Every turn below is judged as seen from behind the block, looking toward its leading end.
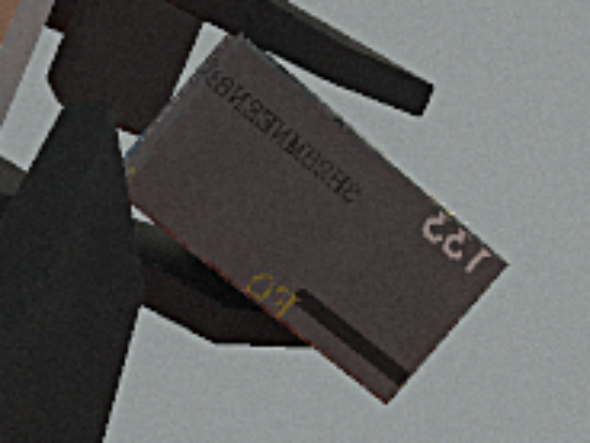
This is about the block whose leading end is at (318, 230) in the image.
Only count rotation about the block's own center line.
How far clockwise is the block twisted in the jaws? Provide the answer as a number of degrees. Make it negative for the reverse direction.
-16.4
